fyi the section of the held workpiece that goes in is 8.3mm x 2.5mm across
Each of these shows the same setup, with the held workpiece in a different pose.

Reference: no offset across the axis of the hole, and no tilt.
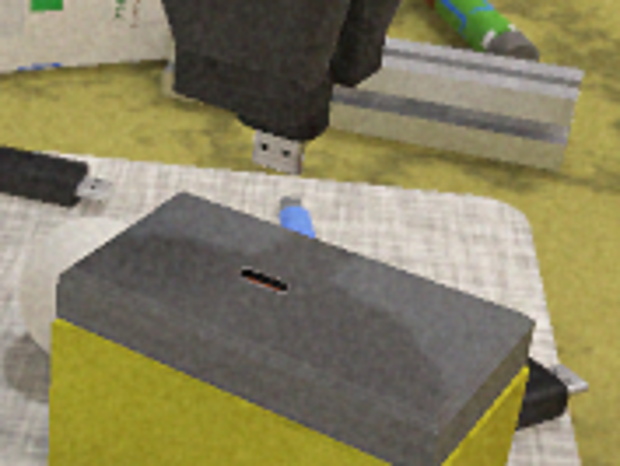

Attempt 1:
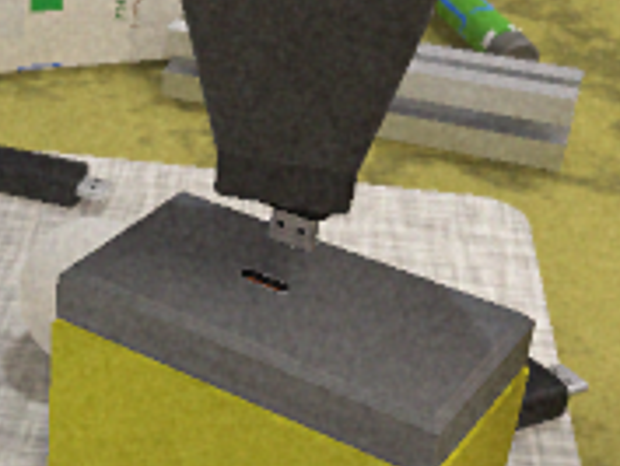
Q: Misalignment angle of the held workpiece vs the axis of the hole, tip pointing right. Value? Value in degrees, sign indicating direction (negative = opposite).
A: -1
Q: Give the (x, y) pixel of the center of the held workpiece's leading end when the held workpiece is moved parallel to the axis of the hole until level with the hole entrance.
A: (289, 261)

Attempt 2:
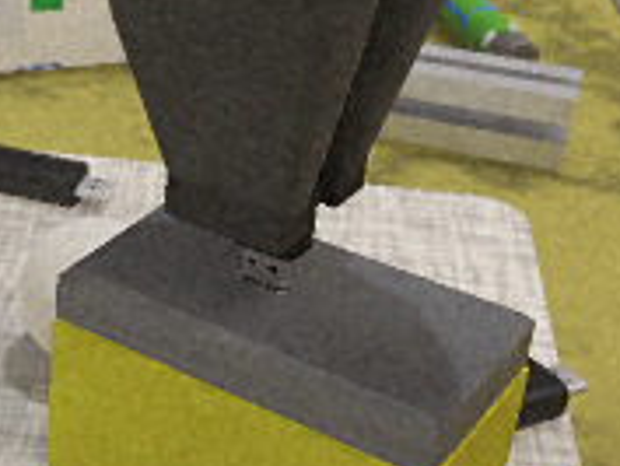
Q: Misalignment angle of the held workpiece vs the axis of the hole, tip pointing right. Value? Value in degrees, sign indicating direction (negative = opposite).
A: 0
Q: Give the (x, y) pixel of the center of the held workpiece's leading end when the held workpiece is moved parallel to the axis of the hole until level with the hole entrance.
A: (264, 280)

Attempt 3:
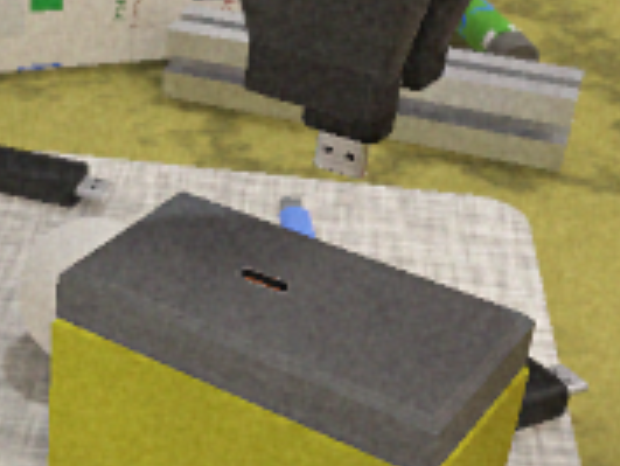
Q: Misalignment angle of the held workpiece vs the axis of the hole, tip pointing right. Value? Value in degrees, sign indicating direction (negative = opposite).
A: -2
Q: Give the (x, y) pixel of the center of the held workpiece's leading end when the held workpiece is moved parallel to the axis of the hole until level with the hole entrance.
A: (323, 278)

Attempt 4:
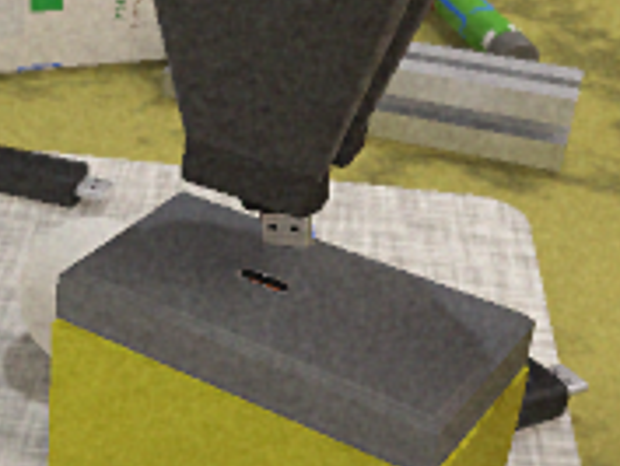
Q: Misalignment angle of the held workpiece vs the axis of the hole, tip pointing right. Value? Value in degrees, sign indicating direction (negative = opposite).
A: 9
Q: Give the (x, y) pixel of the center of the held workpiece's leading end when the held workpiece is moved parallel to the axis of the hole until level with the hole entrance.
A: (283, 273)

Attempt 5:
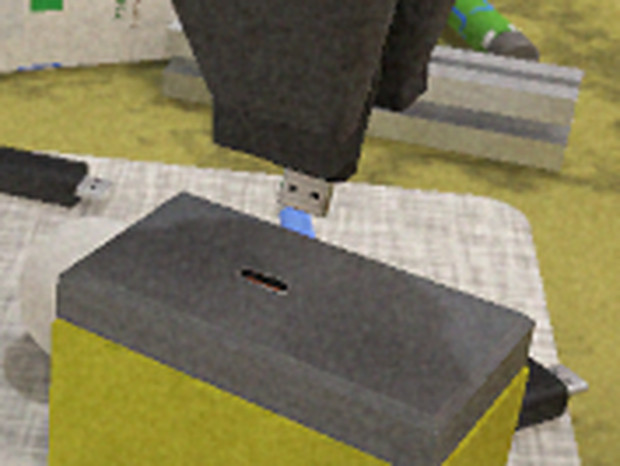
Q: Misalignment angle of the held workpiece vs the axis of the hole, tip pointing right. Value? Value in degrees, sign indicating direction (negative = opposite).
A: -5
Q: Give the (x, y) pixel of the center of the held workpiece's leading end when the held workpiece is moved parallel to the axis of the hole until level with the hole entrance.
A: (293, 273)

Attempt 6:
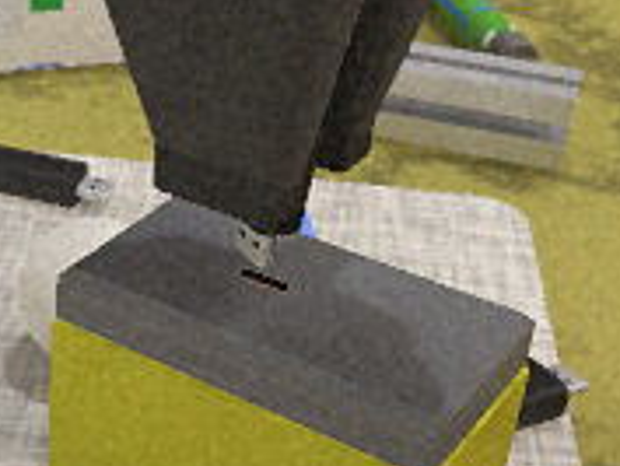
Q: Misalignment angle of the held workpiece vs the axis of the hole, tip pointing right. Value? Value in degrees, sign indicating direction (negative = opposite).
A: -5
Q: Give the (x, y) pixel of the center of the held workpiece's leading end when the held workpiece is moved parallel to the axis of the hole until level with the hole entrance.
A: (247, 298)

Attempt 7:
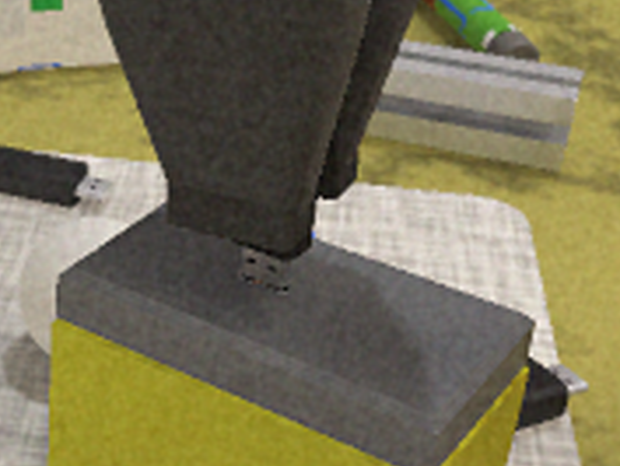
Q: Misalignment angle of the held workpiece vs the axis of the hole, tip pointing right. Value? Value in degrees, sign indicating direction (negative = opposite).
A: 0
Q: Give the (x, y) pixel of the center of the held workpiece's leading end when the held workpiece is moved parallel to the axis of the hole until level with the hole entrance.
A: (263, 280)
